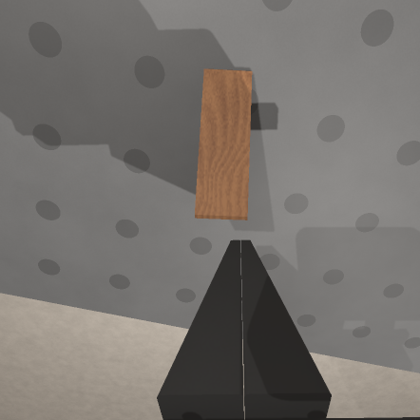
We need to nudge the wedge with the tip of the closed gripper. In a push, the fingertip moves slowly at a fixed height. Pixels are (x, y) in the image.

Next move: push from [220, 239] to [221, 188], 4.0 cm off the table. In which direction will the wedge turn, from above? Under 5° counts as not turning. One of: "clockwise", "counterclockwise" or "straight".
straight
